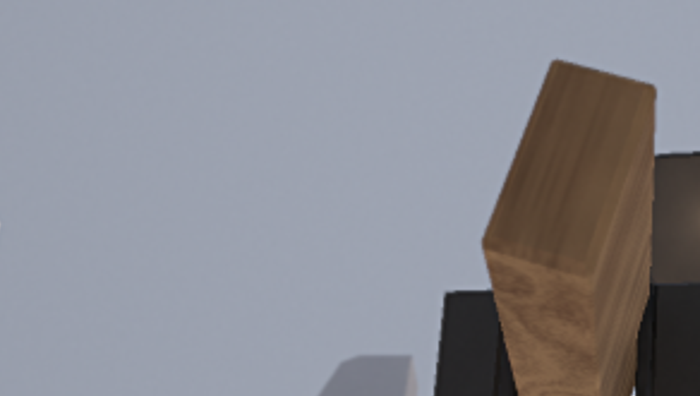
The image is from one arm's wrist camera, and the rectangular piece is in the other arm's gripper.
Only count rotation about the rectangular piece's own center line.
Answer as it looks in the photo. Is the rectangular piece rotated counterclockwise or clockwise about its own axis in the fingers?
Clockwise
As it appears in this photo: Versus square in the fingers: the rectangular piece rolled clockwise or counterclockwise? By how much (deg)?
Clockwise, 15 degrees
